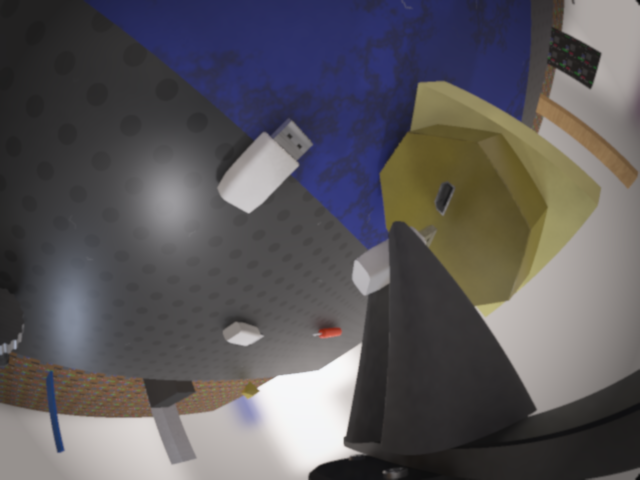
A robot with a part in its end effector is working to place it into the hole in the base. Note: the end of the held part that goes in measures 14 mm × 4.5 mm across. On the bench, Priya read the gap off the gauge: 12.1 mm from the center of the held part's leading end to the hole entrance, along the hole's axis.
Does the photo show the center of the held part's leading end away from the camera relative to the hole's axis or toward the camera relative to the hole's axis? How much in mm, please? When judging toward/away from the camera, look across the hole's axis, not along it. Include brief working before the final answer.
Leading end at [428, 236], hole at [443, 197]
Gap along the axis ≈ 12.1 mm
Pushed straight in, it lands at [446, 225]
Its miss has a component of 11.7 px away from the camera
Scale that way ≈ 1.61 px/mm
Offset = 11.7 / 1.61 = 7.3 mm
Final answer: away, 7.3 mm
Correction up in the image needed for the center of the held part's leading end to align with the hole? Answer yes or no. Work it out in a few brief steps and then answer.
Leading end at [428, 236], hole at [443, 197]
Gap along the axis ≈ 12.1 mm
Pushed straight in, it lands at [446, 225]
Its miss has a component of 25.1 px down in the image
Scale that way ≈ 2.36 px/mm
Offset = 25.1 / 2.36 = 10.6 mm
Final answer: yes
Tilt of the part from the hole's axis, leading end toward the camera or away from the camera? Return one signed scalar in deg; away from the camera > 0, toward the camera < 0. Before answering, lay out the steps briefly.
Leading end at [428, 236]
30 mm back along its center line: [372, 271]
If it were straight, that would be at [372, 271]
The difference has a component of 0.0 px away from the camera
At about 1.16 px/mm, that's 0.0 / 1.16 = 0.0 mm
Its rear end leans asin(0.0 / 30) = 0° that way
Final answer: 0
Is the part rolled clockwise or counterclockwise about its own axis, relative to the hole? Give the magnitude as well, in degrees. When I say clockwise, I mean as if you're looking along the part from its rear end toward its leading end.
counterclockwise, 1°
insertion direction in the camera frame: [0.87, -0.42, 0.26]
